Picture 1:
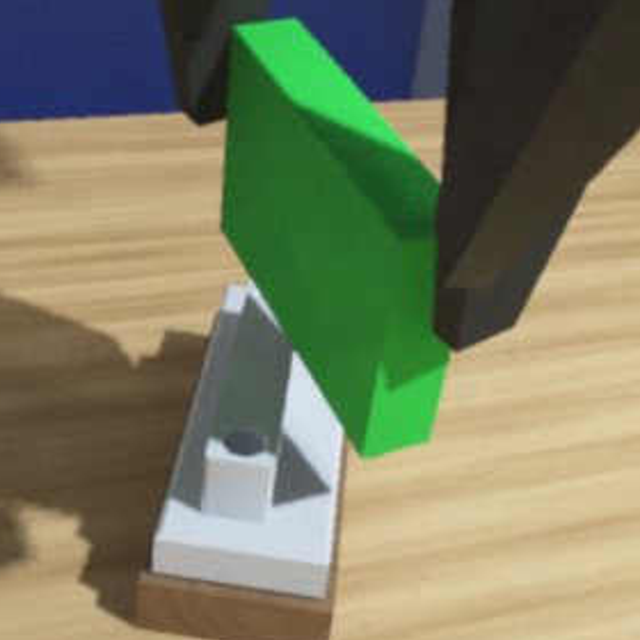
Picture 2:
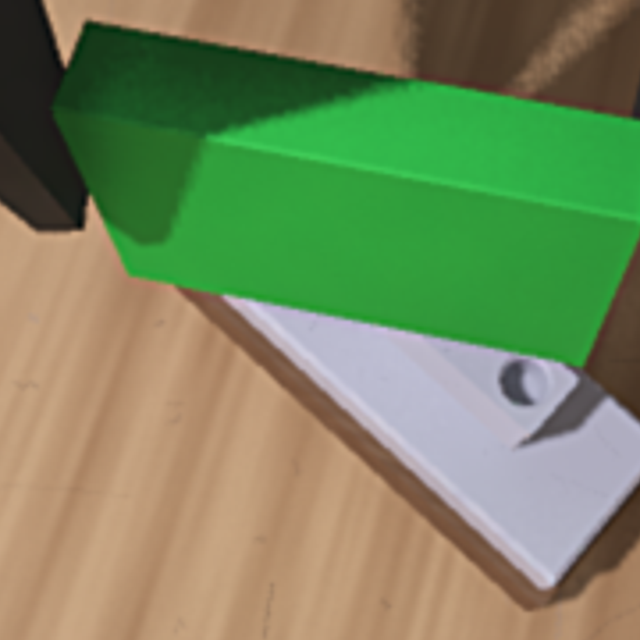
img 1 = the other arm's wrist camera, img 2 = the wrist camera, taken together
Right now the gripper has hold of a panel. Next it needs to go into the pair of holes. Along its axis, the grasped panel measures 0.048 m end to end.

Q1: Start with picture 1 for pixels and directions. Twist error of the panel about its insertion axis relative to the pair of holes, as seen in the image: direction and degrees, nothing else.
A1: counterclockwise 29°
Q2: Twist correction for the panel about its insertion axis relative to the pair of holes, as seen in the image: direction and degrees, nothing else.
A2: clockwise 29°
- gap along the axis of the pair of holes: 3.5 mm
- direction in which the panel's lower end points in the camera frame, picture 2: [0.00, 0.41, 0.91]
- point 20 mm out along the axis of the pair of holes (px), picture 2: [422, 220]
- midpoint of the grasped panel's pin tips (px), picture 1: [310, 353]
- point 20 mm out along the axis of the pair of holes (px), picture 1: [272, 262]
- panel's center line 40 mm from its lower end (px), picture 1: [337, 158]
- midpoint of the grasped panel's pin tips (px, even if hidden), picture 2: [362, 301]
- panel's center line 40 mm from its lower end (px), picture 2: [355, 152]
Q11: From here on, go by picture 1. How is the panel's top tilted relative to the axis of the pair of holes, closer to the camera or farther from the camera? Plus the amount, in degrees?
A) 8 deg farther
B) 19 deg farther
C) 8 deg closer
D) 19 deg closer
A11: C
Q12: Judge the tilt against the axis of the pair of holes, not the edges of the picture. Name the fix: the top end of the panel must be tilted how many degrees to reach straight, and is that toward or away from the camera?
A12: 8 degrees away from the camera
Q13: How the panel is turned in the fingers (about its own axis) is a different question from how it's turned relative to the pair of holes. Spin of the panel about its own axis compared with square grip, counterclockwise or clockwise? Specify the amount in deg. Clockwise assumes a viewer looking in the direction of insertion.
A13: clockwise, 13 deg
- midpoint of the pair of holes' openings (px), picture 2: [403, 271]
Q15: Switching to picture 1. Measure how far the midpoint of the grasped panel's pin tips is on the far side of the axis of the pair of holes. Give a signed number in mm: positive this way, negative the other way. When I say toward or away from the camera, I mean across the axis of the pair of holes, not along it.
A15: -1.0
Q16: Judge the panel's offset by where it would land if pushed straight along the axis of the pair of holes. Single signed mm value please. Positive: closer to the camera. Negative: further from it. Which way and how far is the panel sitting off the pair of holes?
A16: 1.0
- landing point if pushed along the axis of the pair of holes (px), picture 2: [360, 308]
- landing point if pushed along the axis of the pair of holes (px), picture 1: [308, 369]
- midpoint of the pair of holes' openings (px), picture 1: [261, 360]
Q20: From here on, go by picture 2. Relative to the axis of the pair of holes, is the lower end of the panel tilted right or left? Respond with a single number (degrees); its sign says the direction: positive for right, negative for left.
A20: 8
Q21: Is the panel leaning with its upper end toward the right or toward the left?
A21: Its upper end is leaning toward the left.
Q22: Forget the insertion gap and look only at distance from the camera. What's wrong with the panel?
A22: Too close to the camera.
